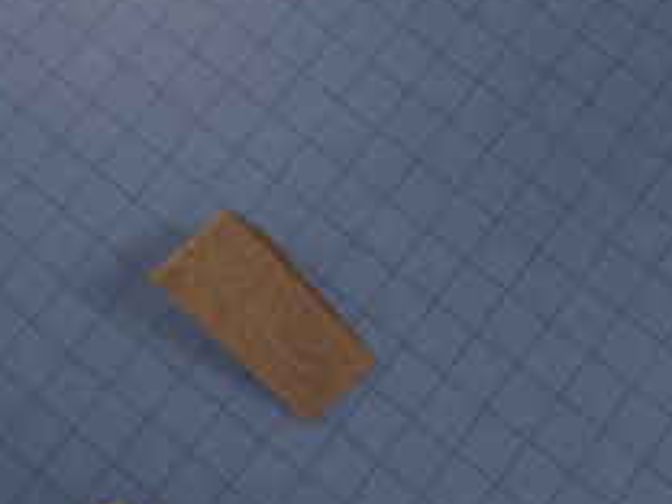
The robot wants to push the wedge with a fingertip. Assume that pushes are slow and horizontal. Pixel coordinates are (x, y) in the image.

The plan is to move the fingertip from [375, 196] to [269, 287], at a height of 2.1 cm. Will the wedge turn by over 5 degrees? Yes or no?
No
